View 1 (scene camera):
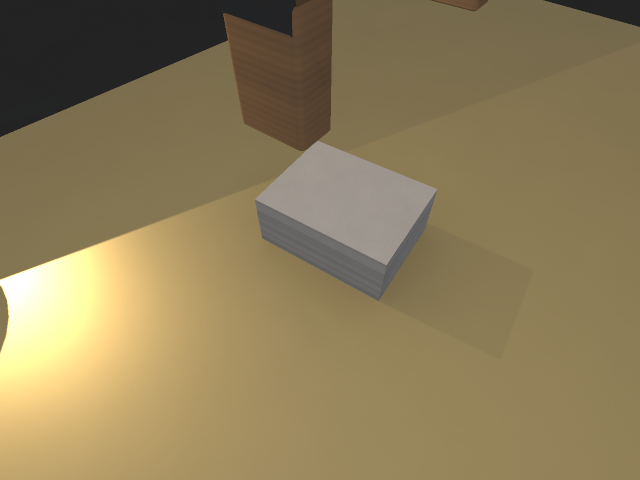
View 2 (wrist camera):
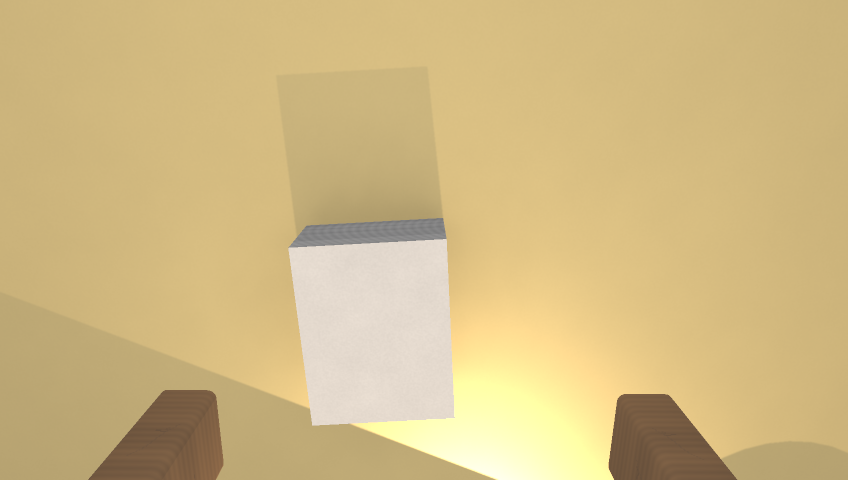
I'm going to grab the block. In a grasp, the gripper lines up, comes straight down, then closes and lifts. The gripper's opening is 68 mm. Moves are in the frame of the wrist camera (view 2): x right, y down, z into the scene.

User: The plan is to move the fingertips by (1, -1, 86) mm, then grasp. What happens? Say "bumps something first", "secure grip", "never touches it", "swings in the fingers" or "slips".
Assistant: bumps something first

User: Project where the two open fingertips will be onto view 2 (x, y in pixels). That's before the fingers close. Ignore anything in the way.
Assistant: (322, 333) and (523, 335)

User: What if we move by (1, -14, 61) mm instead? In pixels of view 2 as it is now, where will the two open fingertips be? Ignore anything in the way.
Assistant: (307, 304) and (541, 306)

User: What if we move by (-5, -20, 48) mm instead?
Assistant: (273, 287) and (530, 290)

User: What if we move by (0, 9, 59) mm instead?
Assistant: (301, 387) and (537, 389)
